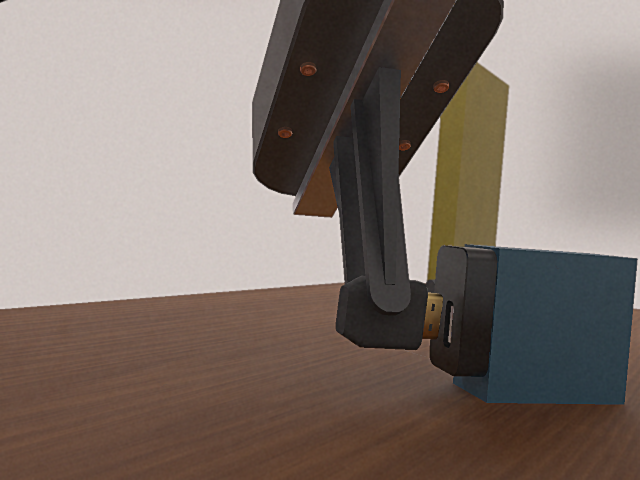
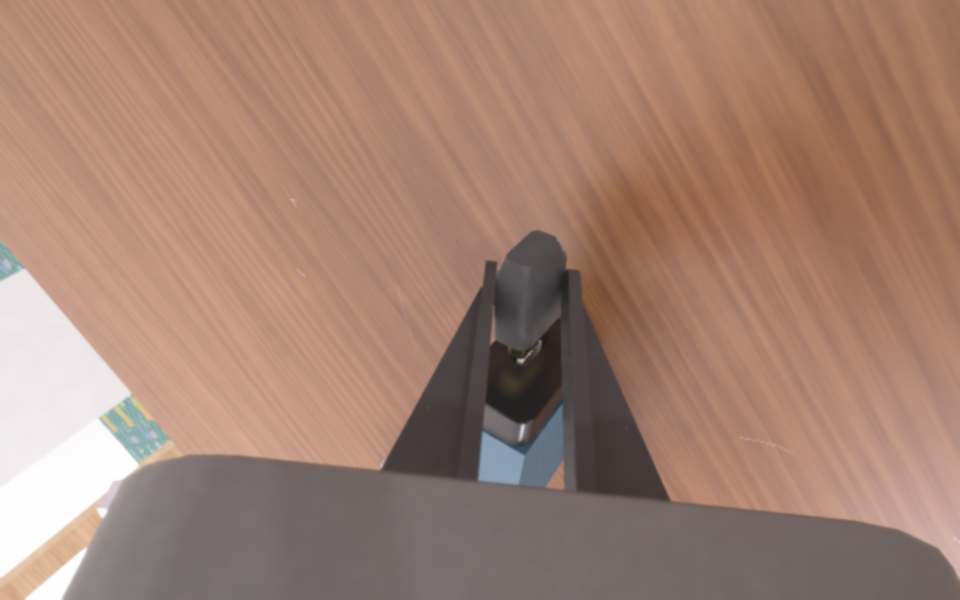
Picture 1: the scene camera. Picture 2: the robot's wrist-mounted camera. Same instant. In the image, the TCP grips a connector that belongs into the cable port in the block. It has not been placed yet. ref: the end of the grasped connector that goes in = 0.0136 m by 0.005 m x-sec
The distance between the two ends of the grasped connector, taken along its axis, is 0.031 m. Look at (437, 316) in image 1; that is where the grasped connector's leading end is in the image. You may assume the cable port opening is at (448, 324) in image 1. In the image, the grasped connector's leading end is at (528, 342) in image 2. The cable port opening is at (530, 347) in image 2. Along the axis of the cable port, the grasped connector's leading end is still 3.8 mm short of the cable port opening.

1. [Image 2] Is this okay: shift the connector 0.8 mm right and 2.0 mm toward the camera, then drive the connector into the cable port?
No. That move goes the wrong way. Tilt the connector's tail end 6 deg right, pivoting on its tip. Turn it 3 deg counterclockwise, as seen from its tail end. Shift the connector 0.8 mm right and 2.0 mm away from the camera. Then slide it straight in.
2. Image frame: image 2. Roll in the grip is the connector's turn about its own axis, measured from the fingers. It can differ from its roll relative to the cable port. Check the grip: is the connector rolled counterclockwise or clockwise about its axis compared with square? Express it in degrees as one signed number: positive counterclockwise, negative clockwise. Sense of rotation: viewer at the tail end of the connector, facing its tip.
-31
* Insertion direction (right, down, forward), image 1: [0.97, 0.07, 0.25]
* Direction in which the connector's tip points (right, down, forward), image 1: [0.94, 0.10, 0.33]
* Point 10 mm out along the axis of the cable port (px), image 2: (535, 320)
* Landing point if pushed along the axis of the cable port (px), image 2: (526, 351)
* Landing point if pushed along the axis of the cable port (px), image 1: (448, 316)
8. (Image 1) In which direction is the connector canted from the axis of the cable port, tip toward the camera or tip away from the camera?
Away
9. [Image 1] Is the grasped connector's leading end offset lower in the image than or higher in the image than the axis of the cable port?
Higher
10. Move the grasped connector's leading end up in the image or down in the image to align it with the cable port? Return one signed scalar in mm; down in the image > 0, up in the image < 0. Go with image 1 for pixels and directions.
2.1
